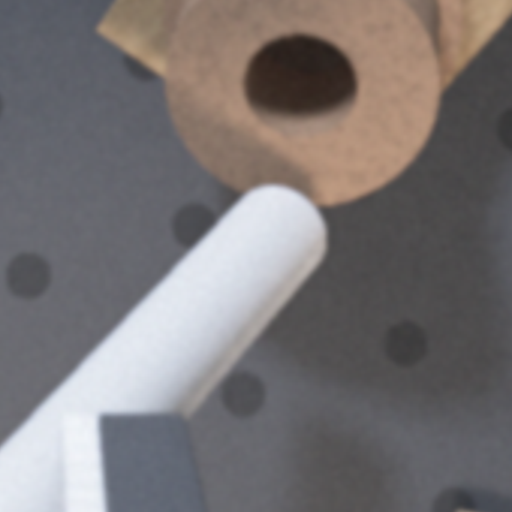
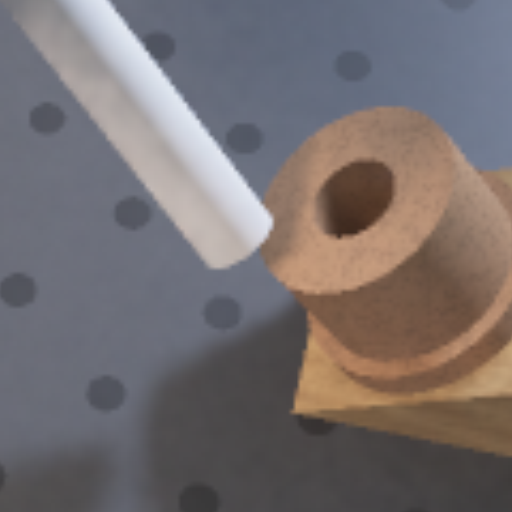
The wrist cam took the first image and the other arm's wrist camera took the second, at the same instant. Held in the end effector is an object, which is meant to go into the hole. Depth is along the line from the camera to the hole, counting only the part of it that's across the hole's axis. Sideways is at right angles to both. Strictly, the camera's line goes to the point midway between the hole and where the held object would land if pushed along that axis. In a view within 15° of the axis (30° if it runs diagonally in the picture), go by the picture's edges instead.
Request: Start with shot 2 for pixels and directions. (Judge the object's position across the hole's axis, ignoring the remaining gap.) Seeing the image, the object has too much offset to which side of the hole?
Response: The left

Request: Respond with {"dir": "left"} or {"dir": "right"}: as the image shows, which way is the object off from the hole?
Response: {"dir": "left"}

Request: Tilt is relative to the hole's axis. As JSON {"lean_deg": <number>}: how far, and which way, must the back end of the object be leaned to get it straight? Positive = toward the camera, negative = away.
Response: {"lean_deg": 16}

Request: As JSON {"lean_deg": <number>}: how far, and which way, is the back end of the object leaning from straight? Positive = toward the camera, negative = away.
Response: {"lean_deg": -16}
